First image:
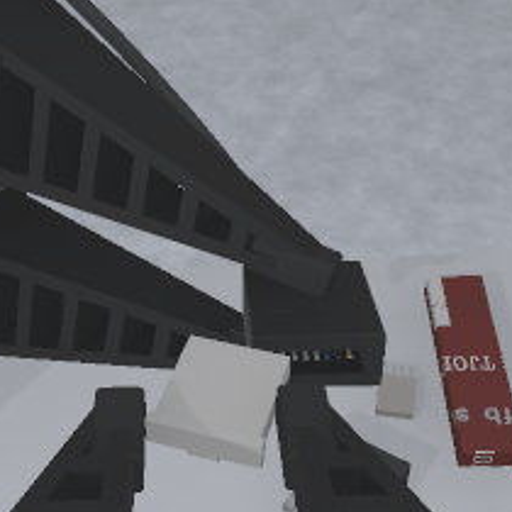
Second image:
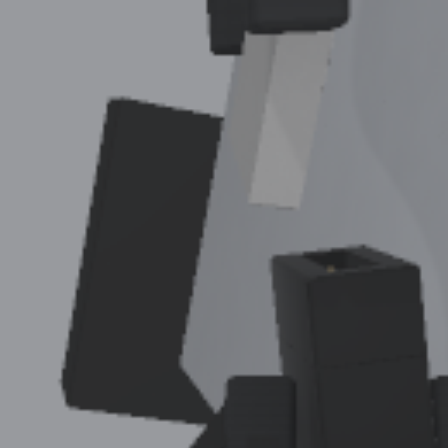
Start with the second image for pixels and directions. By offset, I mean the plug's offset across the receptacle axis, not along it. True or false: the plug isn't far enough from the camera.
True

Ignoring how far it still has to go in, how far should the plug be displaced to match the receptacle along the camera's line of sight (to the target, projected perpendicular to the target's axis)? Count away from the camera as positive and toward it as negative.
+16 mm

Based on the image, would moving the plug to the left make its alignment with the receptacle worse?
Yes

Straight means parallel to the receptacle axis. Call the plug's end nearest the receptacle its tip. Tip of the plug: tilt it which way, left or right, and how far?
16° to the right

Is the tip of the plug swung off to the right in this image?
No.

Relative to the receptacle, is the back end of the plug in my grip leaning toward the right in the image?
Yes

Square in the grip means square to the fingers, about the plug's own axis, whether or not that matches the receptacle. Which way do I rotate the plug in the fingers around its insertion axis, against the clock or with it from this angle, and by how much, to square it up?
With the clock, 2°

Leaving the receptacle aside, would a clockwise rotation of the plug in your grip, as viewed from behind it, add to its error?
No

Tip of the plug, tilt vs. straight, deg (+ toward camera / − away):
-18°

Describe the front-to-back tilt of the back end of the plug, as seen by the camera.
Leaning toward the camera

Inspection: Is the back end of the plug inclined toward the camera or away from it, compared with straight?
The back end is inclined 18° toward the camera.
